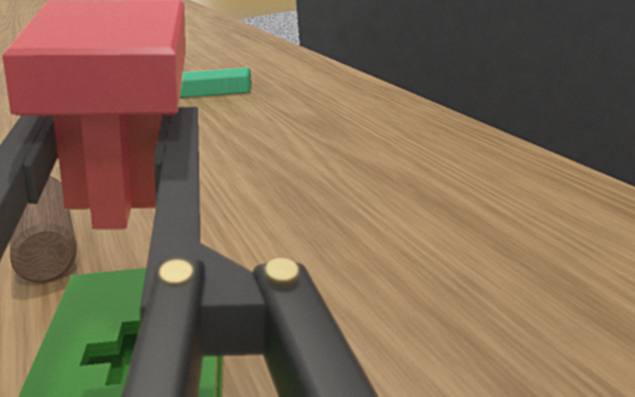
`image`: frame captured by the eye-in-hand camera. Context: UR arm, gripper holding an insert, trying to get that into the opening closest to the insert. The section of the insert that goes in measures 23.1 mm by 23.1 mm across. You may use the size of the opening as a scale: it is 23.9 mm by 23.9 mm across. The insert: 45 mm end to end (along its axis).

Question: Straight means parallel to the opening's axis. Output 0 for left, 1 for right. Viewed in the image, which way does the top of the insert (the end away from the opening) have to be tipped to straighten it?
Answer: 0

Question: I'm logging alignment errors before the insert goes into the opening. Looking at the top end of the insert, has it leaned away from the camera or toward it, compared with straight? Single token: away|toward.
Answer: toward

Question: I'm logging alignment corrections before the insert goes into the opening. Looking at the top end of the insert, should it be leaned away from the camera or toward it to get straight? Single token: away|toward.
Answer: away

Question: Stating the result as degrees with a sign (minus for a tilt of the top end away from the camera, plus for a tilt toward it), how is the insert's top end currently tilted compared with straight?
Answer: +10°

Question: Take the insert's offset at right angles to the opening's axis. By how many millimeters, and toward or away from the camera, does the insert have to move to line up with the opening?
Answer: 0.9 mm away from the camera.

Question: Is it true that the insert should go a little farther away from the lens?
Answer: Yes

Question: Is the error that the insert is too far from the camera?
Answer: No

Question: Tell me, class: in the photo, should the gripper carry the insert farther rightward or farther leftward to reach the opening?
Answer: It should carry it farther leftward.

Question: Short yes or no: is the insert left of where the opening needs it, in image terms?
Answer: No

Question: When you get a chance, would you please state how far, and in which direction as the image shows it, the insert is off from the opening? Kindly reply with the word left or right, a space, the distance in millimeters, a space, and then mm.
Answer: right 2.4 mm
